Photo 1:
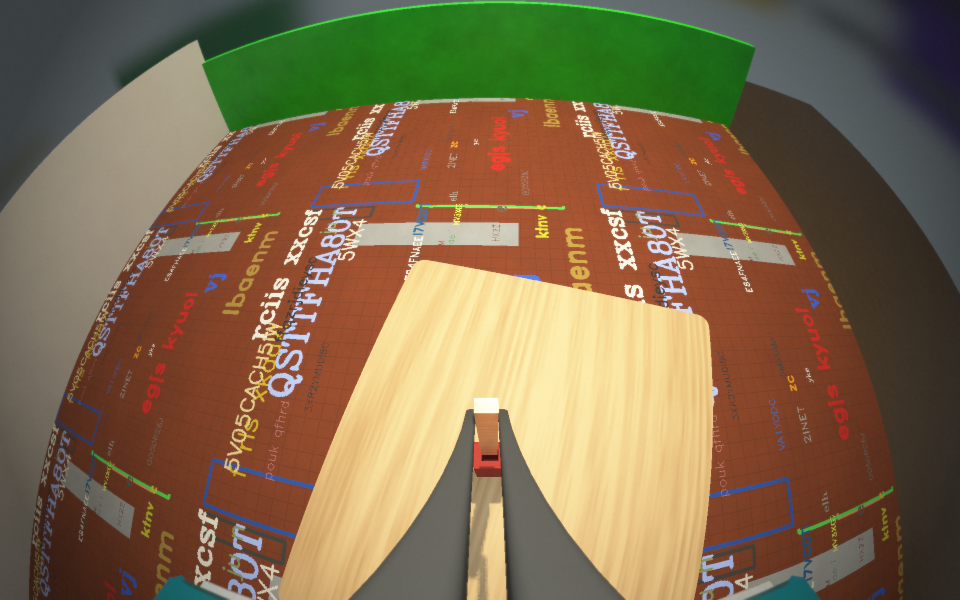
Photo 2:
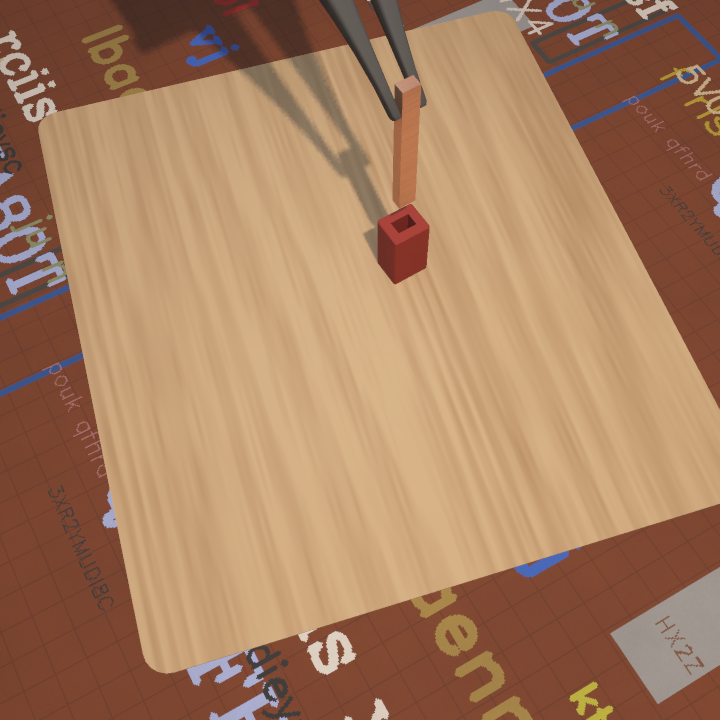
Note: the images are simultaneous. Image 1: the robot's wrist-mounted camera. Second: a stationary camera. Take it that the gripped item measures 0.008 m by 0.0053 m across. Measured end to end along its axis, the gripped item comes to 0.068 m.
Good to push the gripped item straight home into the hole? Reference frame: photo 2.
Yes. It's lined up and straight, so slide it straight in.
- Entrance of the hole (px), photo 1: [490, 455]
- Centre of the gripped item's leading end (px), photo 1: [489, 449]
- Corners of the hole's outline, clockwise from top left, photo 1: [481, 449], [498, 449], [498, 460], [481, 460]
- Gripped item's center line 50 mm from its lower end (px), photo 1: [487, 421]
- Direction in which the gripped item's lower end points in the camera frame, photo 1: [0.02, 0.57, 0.82]
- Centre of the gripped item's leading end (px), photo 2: [403, 200]
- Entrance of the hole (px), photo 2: [403, 223]
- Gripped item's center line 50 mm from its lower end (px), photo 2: [406, 118]
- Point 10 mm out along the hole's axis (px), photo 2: [404, 209]
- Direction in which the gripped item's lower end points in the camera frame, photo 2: [0.01, 0.47, 0.88]
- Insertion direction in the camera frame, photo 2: [0.01, 0.47, 0.88]
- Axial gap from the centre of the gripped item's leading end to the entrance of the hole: 15.9 mm
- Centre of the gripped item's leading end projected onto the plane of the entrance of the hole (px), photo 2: [402, 222]
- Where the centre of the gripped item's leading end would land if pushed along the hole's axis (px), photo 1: [490, 456]
